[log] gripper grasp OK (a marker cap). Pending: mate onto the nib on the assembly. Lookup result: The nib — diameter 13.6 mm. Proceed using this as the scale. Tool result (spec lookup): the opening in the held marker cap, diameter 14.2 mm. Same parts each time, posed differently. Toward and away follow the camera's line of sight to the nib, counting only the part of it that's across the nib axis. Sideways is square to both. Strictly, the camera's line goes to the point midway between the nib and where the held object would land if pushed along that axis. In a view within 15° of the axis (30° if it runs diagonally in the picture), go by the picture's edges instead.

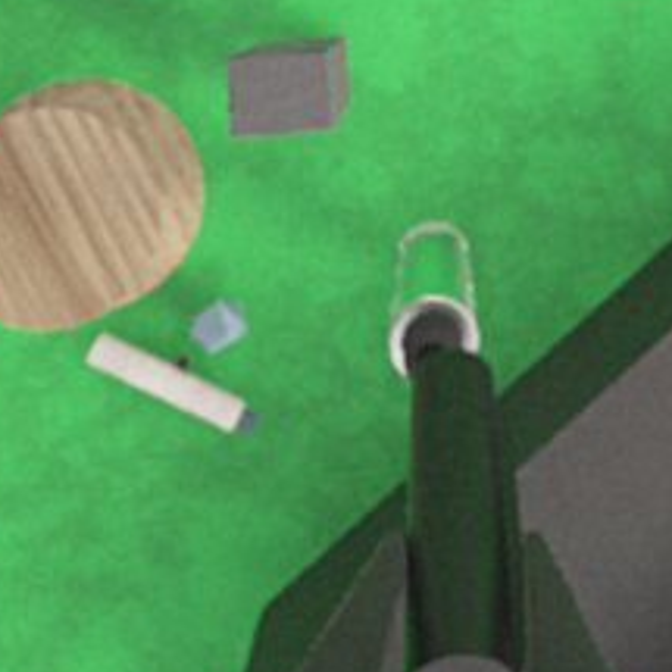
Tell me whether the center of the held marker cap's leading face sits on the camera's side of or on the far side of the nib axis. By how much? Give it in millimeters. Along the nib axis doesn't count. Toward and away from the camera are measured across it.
0.5 mm to the far side
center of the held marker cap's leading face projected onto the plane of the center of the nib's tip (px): (452, 372)

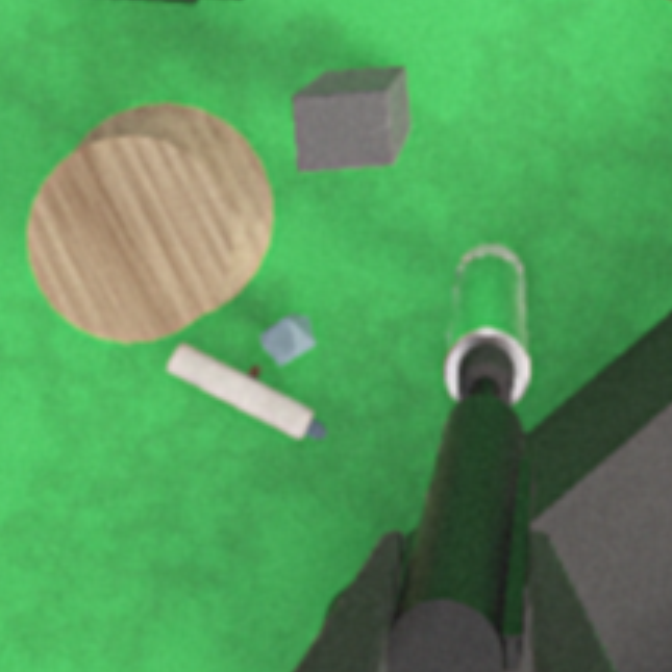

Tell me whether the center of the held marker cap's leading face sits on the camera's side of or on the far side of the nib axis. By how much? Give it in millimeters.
0.1 mm to the far side
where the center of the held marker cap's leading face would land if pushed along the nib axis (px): (484, 405)

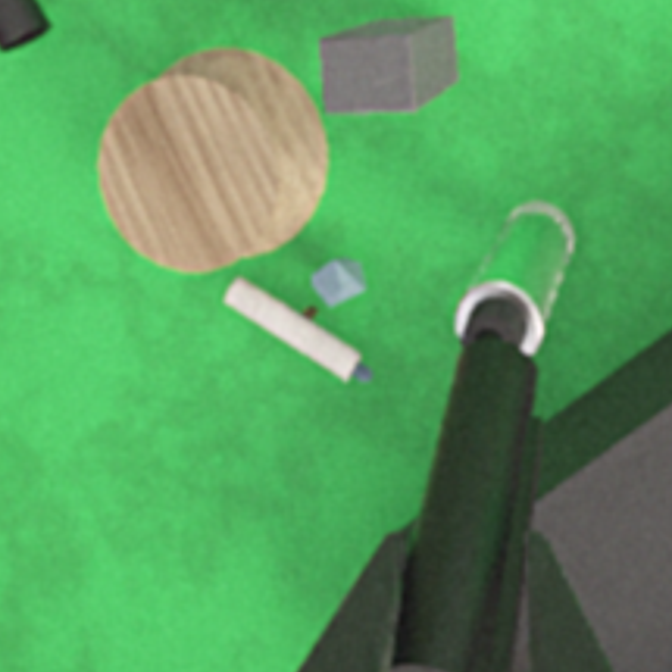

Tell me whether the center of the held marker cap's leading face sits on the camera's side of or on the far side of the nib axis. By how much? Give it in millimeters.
2.9 mm to the camera's side
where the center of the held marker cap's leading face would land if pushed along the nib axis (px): (504, 352)

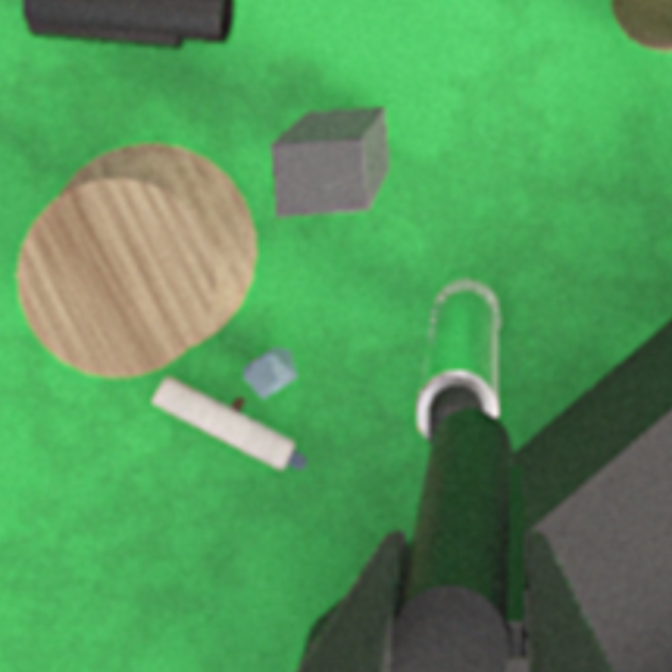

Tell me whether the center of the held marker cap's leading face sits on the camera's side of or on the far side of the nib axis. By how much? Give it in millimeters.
10.7 mm to the camera's side
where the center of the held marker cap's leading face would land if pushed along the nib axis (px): (474, 398)
